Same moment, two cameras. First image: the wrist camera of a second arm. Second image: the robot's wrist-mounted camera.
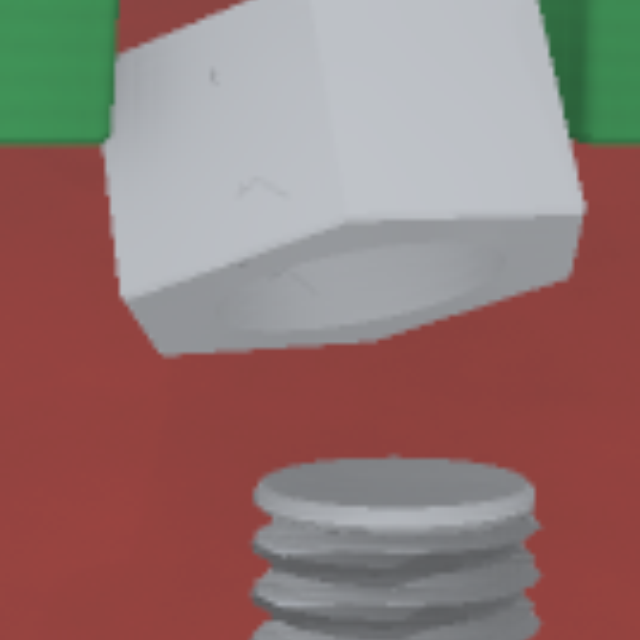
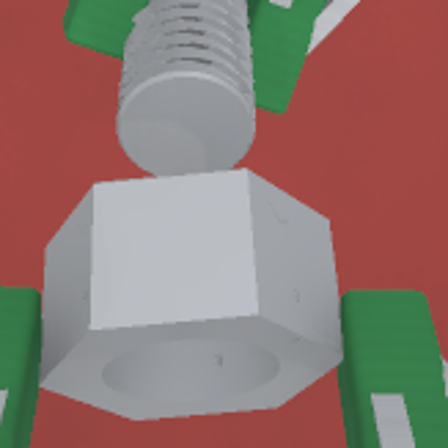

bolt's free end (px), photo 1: (395, 480)
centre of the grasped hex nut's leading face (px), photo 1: (361, 288)
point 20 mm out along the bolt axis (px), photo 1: (398, 111)
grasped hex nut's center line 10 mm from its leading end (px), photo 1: (333, 124)
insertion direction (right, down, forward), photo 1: [-0.01, 0.99, -0.15]
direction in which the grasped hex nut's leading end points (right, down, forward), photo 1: [0.18, 0.87, -0.45]
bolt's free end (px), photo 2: (185, 130)
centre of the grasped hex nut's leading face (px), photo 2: (186, 230)
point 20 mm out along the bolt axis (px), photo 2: (182, 275)
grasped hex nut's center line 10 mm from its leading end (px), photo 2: (190, 332)
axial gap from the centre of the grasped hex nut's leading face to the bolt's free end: 9.9 mm
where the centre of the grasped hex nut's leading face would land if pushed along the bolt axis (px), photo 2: (188, 163)
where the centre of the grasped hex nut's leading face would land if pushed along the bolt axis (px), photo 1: (359, 466)

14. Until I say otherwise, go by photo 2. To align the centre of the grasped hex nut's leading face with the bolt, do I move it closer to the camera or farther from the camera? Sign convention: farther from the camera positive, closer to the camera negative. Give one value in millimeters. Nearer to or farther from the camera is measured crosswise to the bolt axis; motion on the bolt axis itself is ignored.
-4.7

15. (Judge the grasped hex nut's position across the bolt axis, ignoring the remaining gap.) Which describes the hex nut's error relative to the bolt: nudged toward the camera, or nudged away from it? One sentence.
It's nudged away from the camera.

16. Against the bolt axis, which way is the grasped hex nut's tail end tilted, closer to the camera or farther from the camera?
farther

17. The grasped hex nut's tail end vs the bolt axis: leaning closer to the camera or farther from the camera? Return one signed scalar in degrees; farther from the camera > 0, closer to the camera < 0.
+21

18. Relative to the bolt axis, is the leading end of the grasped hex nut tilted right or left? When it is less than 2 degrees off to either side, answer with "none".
left

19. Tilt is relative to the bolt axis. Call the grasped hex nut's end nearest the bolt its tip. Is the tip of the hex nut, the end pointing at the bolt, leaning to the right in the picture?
No
